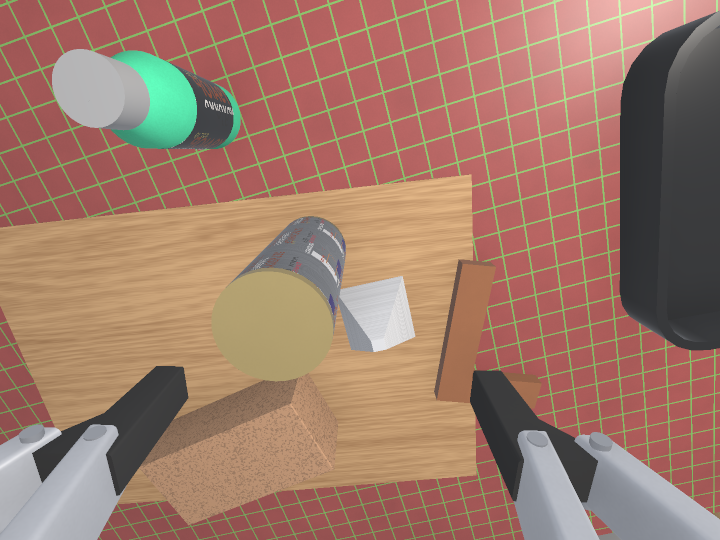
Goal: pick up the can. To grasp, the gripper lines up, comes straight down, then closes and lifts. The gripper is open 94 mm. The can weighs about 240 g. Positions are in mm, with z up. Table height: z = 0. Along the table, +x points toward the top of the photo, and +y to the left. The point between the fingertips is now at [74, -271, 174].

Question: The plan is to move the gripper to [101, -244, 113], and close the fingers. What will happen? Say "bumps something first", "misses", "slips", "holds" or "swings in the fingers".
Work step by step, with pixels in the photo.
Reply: Open fingertips: [180, 254] and [382, 257]
Their height above the table: 113 mm
Way in: clear.
The fingers overlap it by 21 mm from their tips.
They meet a corner or a slope.
That's too steep for friction to hold.
Answer: slips

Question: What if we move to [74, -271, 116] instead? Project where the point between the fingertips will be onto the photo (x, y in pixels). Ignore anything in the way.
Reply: [339, 310]

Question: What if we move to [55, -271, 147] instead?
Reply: [335, 385]

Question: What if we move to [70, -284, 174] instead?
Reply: [368, 394]

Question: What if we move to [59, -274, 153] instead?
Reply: [343, 385]

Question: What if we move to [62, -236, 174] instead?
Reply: [228, 416]

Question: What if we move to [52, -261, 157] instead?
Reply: [309, 407]

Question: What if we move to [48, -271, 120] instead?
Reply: [339, 363]

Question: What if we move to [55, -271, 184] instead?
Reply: [327, 452]
